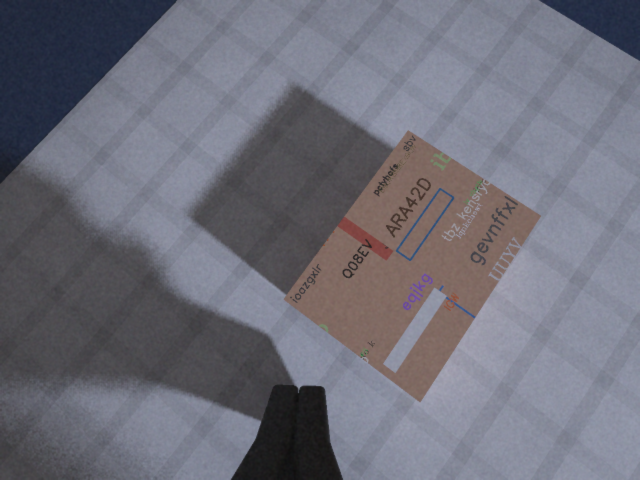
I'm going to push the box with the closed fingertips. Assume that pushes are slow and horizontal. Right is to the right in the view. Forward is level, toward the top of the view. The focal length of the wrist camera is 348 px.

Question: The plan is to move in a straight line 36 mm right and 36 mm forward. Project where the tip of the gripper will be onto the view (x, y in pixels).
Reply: (394, 309)

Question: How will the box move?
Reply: It slides, and turns counterclockwise by about 15° (seen from above).
